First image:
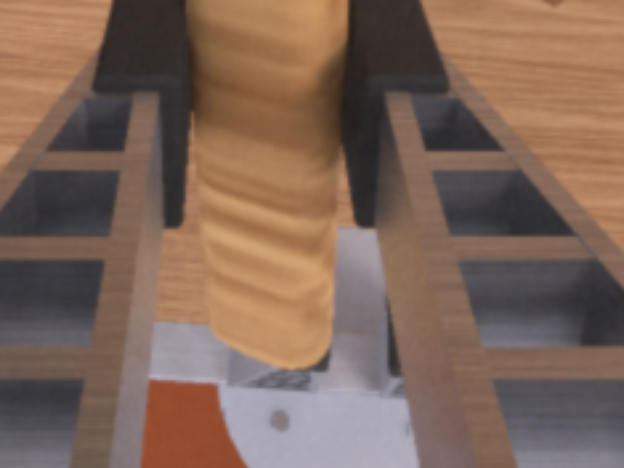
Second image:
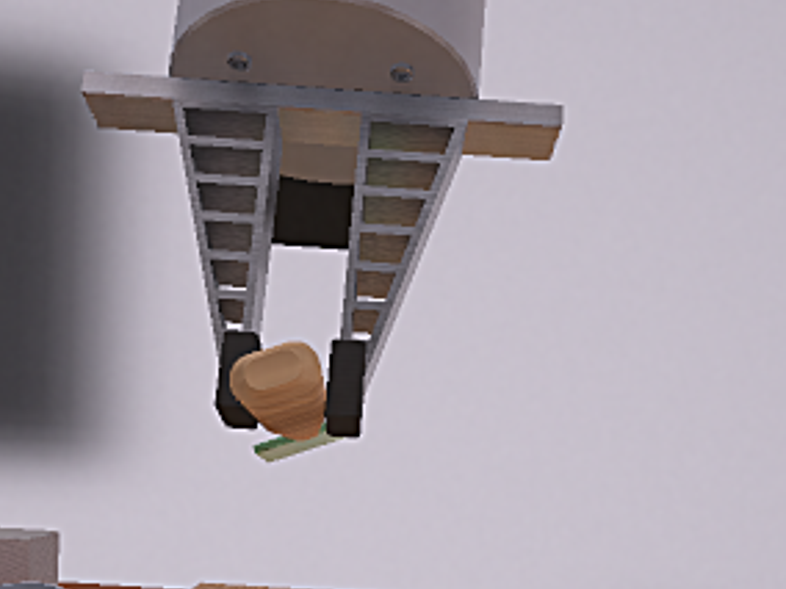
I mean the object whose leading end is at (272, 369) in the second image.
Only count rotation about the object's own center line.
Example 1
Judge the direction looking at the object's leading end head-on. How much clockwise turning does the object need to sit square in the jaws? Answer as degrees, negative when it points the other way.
22.9
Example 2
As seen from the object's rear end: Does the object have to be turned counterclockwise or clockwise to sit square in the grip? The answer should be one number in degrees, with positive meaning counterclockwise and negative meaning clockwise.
22.9
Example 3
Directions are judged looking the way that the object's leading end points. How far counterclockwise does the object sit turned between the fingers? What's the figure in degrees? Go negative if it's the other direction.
-22.9
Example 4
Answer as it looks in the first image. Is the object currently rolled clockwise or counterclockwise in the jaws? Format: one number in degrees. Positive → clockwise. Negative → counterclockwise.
22.9
